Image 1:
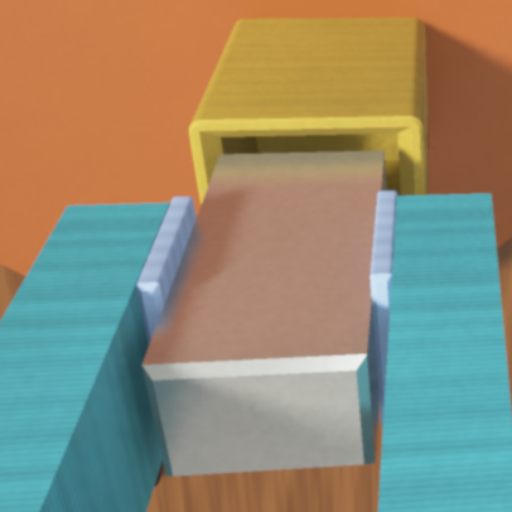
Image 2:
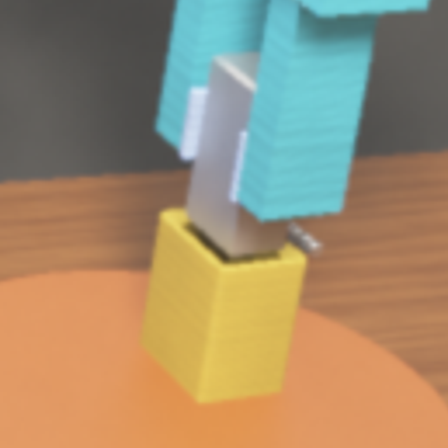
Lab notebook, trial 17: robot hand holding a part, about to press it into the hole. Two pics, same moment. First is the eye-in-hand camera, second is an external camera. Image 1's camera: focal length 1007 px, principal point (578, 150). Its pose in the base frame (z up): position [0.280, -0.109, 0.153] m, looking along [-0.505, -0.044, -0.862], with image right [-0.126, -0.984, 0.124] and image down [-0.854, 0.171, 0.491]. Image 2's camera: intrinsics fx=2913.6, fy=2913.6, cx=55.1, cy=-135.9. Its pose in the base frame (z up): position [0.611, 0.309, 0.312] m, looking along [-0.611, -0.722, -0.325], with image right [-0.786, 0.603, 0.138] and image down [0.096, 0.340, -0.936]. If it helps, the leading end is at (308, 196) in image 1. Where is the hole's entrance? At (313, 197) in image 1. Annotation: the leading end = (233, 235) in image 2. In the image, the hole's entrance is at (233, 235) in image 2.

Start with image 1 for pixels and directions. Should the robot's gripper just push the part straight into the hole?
Yes. It's lined up and straight, so push it straight in.
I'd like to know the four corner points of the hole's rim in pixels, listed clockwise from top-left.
(217, 144), (397, 140), (402, 245), (233, 251)
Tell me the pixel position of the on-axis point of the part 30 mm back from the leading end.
(275, 363)
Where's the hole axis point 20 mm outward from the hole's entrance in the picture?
(294, 299)
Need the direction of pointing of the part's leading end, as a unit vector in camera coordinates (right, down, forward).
[-0.12, -0.49, 0.86]
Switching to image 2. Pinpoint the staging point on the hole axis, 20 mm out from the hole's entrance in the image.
(248, 148)
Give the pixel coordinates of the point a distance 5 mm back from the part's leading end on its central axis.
(237, 214)
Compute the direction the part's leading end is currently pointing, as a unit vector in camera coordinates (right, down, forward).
[-0.14, 0.94, 0.32]
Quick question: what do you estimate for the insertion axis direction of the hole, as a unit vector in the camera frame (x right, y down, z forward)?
[-0.14, 0.94, 0.32]
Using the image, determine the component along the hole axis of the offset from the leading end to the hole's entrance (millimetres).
0.2 mm
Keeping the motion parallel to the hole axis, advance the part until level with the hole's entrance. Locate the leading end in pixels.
(233, 236)
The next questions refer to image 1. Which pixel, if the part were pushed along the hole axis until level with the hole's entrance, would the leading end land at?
(308, 195)
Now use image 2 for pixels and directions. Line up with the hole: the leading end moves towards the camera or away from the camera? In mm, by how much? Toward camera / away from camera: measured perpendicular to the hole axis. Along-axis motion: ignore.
Away, 0.6 mm
